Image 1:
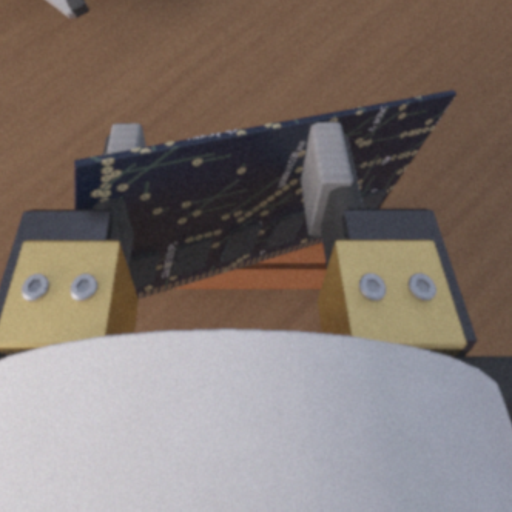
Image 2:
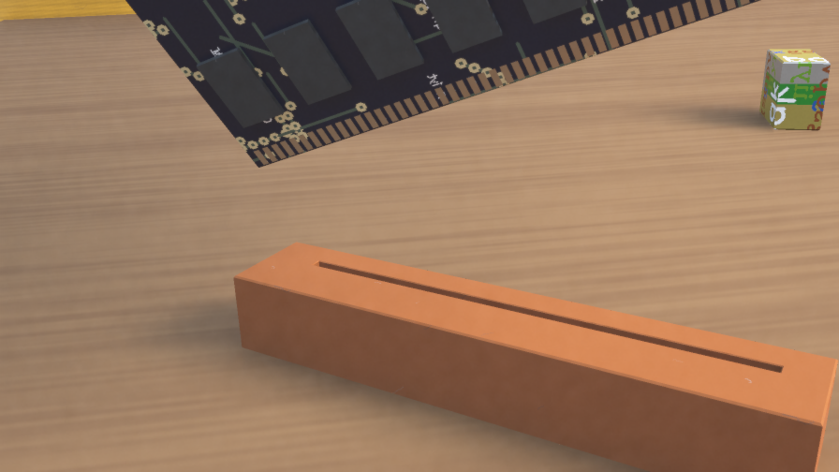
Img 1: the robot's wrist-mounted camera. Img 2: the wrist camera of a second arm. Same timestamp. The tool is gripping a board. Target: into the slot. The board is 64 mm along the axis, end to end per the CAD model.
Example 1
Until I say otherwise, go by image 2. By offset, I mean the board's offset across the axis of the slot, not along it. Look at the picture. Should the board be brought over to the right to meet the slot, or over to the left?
right
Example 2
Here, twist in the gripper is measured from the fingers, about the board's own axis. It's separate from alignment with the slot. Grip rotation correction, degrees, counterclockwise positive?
-22.1°
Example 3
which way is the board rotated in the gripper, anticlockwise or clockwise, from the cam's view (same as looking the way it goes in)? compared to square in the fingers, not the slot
anticlockwise
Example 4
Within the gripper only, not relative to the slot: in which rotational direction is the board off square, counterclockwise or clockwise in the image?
Counterclockwise
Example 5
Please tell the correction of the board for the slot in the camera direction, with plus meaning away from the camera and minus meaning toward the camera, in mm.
-1 mm
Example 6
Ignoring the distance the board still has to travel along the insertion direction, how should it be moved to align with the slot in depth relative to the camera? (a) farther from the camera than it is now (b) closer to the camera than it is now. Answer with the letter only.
b
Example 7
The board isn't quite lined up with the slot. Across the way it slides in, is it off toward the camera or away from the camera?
away
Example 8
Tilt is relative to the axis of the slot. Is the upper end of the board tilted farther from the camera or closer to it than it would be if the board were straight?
closer
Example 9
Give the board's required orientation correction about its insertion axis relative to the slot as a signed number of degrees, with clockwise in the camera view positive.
18.9°
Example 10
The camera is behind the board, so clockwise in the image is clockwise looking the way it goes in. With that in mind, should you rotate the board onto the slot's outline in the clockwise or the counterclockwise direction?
Rotate it in the clockwise direction.
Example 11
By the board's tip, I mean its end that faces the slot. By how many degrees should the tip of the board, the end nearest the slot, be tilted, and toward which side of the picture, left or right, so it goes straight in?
22.6° to the left
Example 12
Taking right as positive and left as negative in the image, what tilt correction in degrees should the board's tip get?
-22.6°
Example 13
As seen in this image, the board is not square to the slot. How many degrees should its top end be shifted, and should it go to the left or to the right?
22.6 degrees, to the right
